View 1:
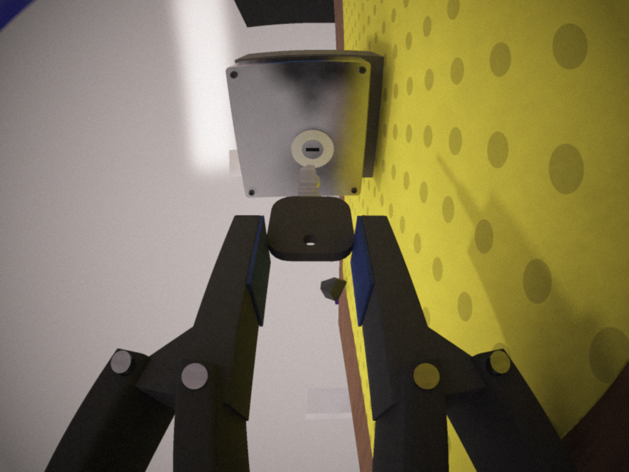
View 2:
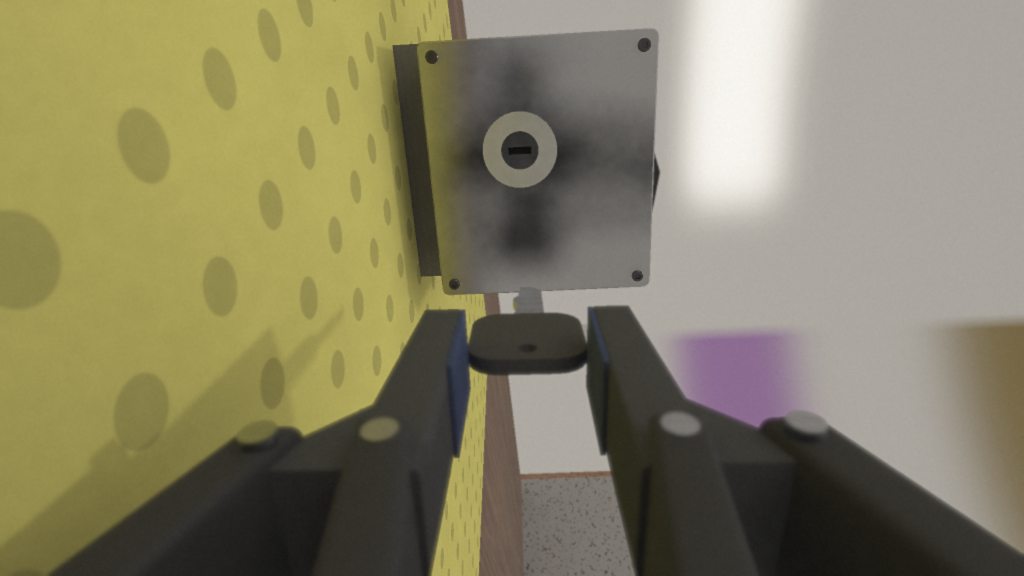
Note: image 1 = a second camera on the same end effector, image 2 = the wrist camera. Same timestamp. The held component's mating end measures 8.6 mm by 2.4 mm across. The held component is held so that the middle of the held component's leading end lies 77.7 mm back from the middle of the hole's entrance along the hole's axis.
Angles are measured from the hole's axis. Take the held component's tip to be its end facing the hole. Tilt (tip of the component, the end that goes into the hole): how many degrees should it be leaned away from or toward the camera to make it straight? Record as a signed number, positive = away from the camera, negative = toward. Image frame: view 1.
2°

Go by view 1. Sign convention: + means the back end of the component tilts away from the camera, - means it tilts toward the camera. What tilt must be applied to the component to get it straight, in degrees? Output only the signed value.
-2

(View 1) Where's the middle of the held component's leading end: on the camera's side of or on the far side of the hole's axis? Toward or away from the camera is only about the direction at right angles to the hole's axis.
Camera's side

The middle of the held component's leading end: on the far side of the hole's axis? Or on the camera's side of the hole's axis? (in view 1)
Camera's side

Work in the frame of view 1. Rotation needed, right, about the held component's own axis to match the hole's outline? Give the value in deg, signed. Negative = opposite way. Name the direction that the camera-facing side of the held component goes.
-1
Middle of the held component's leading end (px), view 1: [311, 167]
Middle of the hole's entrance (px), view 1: [312, 149]
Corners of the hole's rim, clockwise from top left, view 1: [305, 147], [319, 147], [319, 151], [305, 151]
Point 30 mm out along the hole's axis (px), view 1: [312, 170]
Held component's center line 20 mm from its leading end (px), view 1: [311, 198]
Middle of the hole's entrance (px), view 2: [519, 150]
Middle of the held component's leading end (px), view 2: [524, 291]
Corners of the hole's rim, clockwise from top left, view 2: [508, 147], [531, 146], [531, 153], [508, 154]
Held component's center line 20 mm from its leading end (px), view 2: [526, 318]
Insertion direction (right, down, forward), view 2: [0.01, -0.36, 0.93]
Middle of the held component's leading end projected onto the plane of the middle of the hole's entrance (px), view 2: [523, 221]
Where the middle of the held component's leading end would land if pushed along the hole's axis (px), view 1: [311, 110]

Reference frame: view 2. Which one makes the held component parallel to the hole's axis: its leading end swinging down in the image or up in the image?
Up
